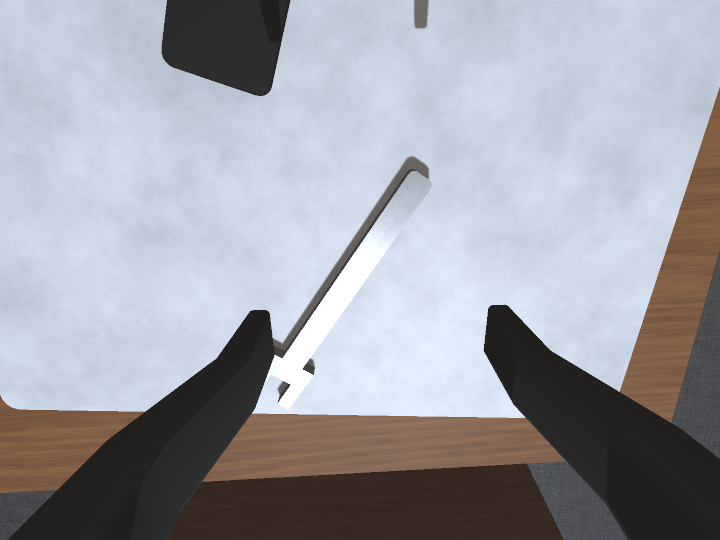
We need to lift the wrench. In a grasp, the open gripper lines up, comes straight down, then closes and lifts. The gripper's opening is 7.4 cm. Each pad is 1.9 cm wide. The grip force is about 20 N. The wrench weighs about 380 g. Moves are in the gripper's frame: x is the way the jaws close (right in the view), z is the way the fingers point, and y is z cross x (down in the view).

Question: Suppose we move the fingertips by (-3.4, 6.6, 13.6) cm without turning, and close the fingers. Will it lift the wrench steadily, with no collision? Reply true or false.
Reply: false
